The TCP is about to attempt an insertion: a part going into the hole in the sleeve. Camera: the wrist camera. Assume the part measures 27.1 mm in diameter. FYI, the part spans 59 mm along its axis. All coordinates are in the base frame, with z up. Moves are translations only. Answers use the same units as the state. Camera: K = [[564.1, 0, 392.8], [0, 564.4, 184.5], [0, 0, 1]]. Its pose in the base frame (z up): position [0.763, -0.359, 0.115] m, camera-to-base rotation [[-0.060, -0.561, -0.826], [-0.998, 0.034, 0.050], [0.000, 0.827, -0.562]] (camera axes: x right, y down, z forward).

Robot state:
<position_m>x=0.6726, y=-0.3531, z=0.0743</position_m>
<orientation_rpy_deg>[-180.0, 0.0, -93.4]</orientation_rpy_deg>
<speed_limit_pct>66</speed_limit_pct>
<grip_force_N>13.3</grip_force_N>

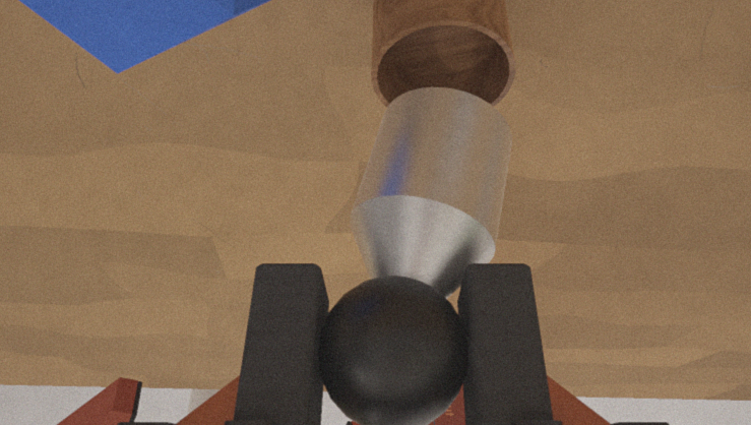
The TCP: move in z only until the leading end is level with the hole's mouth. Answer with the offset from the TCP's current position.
x=0.0000, y=0.0000, z=-0.0116
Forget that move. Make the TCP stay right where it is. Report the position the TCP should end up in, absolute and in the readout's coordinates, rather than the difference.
x=0.6726, y=-0.3531, z=0.0743
